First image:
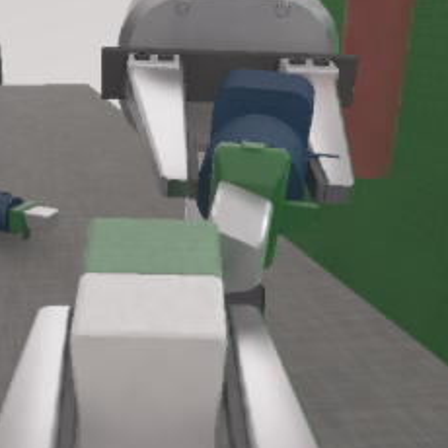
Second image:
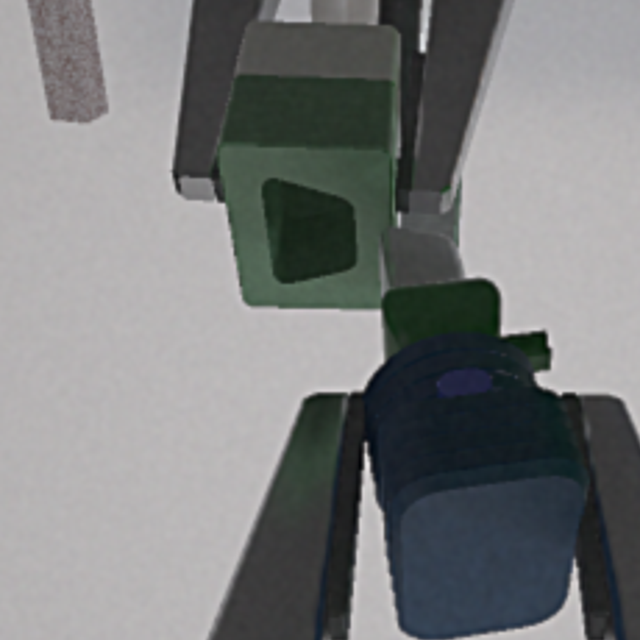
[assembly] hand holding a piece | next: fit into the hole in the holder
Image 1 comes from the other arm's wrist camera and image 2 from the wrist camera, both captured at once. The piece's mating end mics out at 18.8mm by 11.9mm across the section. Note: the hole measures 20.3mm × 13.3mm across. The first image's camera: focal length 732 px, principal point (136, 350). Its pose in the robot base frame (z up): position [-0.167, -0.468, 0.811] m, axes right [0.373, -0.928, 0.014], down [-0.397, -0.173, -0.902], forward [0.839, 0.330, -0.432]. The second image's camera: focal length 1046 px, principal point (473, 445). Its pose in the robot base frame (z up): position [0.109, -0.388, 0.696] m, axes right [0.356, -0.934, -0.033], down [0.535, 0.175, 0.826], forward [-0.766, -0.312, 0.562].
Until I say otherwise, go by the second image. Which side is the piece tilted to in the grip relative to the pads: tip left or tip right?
left
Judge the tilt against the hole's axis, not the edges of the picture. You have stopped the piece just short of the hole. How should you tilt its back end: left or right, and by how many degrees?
Left, 10°
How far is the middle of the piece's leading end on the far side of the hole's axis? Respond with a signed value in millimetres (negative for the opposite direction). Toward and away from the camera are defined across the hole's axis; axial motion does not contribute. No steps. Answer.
3
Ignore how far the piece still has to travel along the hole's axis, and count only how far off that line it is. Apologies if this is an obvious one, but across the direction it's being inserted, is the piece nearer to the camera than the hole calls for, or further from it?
further
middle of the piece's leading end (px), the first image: (232, 266)
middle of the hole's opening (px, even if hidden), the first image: (152, 285)
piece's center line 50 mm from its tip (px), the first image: (258, 150)
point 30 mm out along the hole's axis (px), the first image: (155, 206)
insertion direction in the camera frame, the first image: [-0.04, 0.67, -0.74]
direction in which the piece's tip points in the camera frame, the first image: [-0.22, 0.66, -0.72]
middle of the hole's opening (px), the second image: (311, 234)
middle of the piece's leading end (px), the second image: (416, 263)
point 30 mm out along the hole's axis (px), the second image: (292, 382)
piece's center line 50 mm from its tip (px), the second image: (480, 529)
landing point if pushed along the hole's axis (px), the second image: (416, 259)
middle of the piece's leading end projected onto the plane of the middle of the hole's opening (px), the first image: (232, 269)
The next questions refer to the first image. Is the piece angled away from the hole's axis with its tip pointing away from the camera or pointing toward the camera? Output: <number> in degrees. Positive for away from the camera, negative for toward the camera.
-1
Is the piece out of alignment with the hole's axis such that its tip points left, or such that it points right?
left
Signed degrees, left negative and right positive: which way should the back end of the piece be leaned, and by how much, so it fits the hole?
-10°
